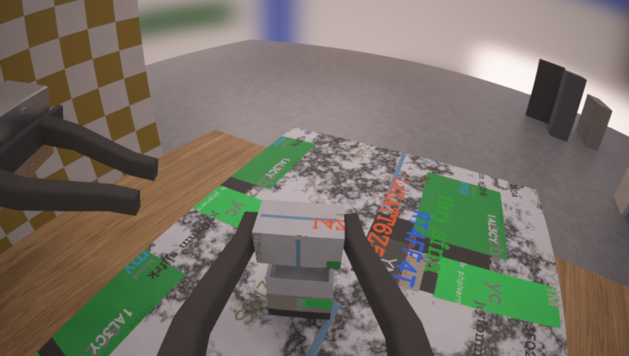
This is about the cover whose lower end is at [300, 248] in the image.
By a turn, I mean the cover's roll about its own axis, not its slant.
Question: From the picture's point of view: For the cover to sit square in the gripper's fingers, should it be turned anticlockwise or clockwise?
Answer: anticlockwise
